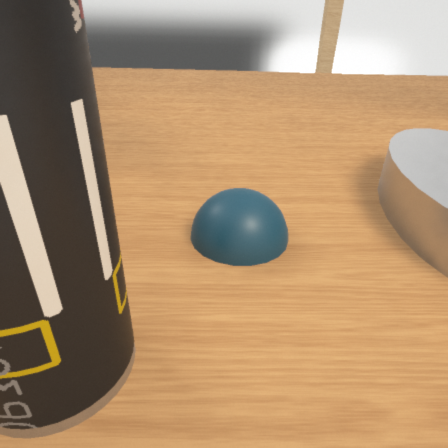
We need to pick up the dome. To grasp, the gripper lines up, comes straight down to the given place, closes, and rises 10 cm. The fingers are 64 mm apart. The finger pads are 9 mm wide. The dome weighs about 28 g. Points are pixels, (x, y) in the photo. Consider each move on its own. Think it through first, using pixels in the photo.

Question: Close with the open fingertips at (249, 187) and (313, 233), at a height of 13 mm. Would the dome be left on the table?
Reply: Way in: clear.
The fingers overlap it by 5 mm from their tips.
They meet a corner or a slope.
That's too steep for friction to hold.
Answer: Yes

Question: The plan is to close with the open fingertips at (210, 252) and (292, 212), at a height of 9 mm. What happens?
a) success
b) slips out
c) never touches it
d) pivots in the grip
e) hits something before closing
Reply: Way in: clear.
The fingers overlap it by 18 mm from their tips.
Width at the pads: 49 mm
Once gripped, the pads press on it about 30° from head-on.
Weight: about 28 g
Center of mass: (240, 220), 12 mm horizontally from the middle of where it's gripped
The pads can hold that.
Answer: a
